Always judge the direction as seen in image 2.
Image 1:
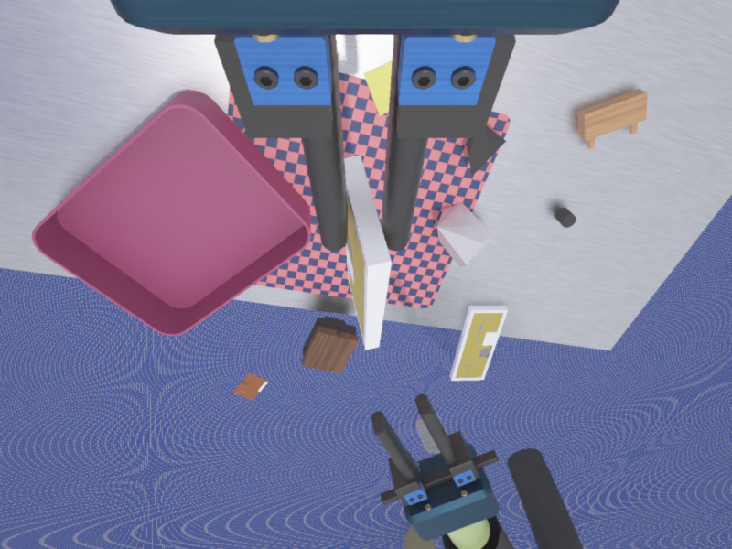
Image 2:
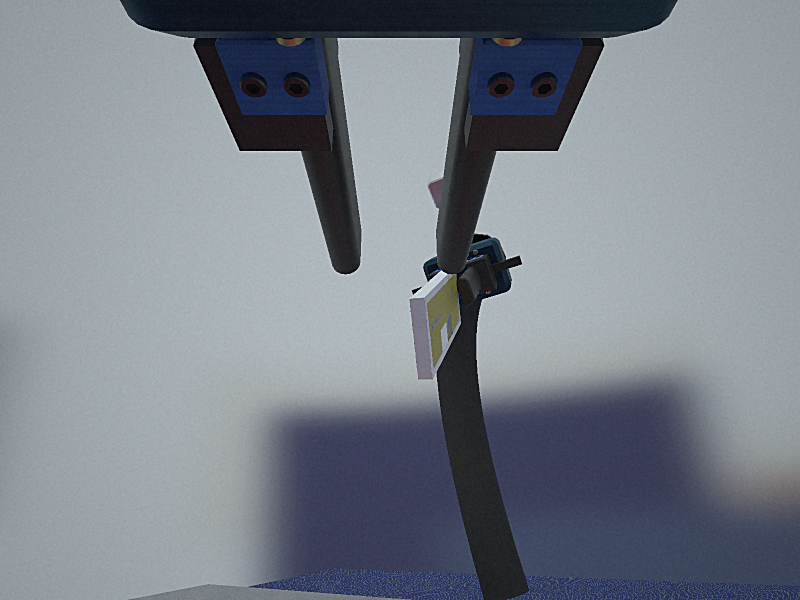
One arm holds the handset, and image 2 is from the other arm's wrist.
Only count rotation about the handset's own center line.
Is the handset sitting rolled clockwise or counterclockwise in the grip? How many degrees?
clockwise, 14°

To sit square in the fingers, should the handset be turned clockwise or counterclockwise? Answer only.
counterclockwise
